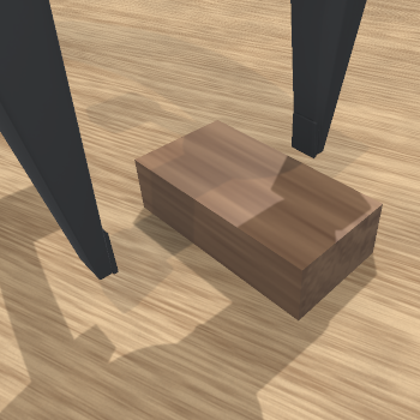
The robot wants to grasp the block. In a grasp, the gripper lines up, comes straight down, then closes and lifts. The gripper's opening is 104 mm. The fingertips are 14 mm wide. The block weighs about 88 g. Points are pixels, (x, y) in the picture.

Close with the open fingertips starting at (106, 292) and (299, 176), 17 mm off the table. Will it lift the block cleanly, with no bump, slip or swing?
Yes.
